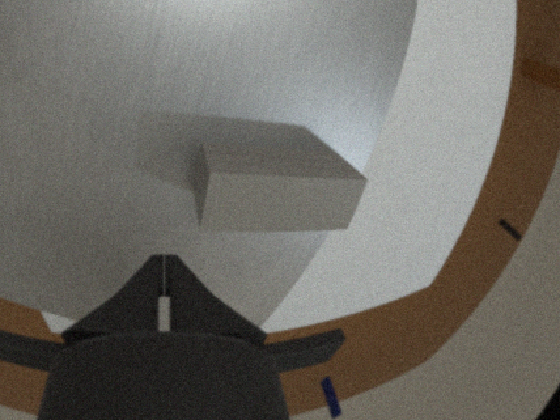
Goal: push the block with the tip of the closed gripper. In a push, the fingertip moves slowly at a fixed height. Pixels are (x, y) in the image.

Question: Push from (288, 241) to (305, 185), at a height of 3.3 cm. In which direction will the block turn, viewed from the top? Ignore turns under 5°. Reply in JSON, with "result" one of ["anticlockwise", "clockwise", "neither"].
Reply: {"result": "anticlockwise"}
